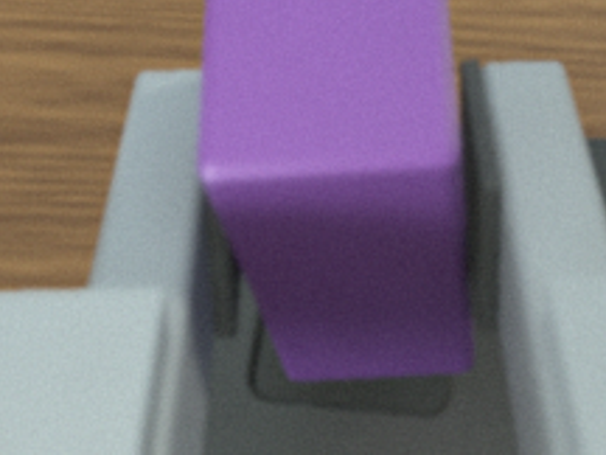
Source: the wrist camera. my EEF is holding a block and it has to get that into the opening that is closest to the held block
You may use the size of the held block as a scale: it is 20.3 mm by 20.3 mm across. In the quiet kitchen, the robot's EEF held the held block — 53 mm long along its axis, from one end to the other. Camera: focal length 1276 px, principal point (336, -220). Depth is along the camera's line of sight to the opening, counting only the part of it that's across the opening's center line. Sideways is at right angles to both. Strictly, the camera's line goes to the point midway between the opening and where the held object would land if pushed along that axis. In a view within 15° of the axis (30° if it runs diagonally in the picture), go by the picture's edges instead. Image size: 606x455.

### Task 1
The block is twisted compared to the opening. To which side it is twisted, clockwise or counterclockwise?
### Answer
Counterclockwise

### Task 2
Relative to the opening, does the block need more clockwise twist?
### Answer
Yes.

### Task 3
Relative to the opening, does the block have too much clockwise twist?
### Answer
No.

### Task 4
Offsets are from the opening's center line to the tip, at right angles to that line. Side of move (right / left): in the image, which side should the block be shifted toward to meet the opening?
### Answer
Left

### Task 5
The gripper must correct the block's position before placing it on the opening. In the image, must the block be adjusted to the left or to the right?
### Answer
To the left

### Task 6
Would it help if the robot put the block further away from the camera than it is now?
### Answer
Yes

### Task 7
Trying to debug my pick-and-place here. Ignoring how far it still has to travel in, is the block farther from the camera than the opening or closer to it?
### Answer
Closer

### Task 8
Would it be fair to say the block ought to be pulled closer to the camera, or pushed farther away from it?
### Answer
pushed

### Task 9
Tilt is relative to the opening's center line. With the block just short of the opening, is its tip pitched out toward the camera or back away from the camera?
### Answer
Back away from the camera

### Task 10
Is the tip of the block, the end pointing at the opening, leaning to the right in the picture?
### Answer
No
